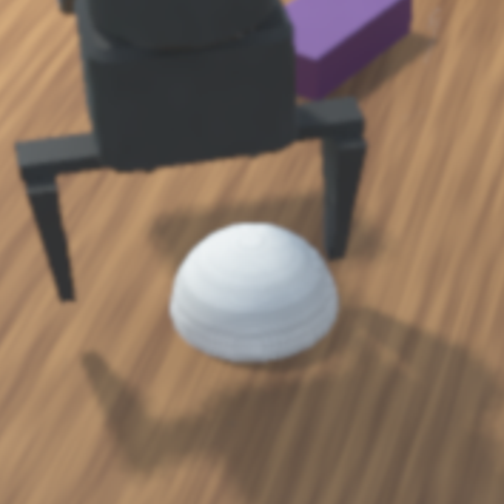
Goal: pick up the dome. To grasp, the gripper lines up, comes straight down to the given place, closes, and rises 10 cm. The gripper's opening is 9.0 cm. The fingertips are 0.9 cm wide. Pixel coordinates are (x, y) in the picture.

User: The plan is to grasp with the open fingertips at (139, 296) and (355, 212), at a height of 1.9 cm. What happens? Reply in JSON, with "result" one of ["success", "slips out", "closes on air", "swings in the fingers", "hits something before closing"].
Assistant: {"result": "slips out"}
